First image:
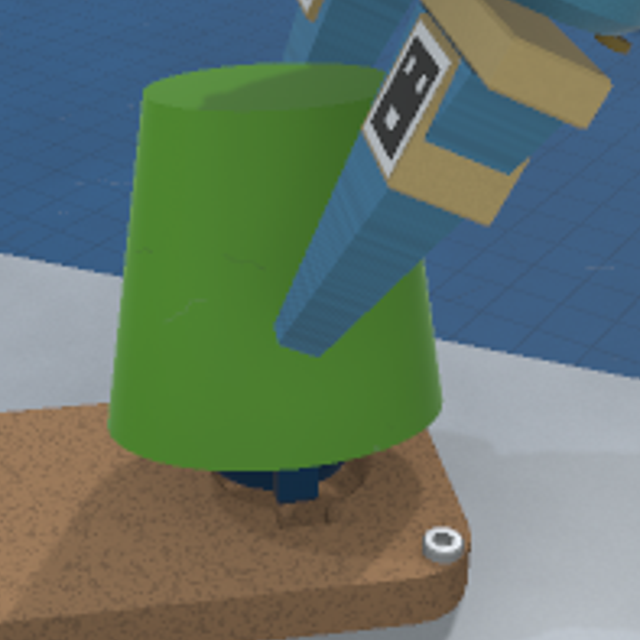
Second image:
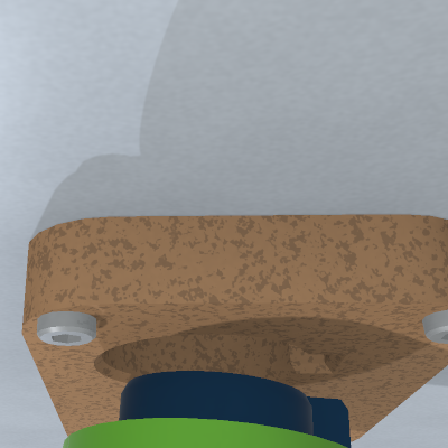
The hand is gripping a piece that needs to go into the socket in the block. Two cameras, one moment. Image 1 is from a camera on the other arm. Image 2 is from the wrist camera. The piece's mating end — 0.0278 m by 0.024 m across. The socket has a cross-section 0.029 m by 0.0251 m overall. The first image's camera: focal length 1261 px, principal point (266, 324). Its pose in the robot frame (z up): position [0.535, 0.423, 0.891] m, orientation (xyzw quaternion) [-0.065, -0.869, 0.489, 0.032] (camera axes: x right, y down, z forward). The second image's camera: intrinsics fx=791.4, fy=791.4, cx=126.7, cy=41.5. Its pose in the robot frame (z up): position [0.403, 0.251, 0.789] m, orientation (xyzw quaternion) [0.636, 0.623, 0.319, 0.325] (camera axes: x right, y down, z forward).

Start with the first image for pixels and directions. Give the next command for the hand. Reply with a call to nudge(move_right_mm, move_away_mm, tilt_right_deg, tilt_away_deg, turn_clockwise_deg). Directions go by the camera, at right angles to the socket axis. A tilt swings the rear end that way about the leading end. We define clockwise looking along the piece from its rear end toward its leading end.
nudge(2.2, 2.2, 1, -5, 3)
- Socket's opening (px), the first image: (290, 458)
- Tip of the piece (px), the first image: (277, 451)
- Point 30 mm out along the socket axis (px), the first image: (291, 302)
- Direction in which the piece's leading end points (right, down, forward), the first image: [0.02, 0.90, 0.44]
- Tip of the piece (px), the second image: (215, 394)
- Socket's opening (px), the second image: (201, 364)
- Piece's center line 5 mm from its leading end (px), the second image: (214, 438)
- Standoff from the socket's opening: 3 mm
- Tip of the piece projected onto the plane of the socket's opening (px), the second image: (214, 369)
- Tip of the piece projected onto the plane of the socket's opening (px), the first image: (277, 466)
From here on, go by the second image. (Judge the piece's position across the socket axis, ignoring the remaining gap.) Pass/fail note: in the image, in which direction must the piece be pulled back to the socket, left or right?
Left
